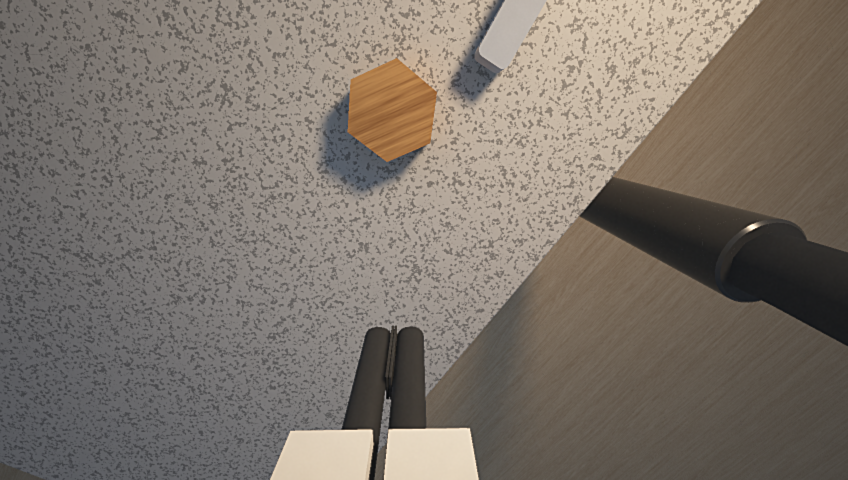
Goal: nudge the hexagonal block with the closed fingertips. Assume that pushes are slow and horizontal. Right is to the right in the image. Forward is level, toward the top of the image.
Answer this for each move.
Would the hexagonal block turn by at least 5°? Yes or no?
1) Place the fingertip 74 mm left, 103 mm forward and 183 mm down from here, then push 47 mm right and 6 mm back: No
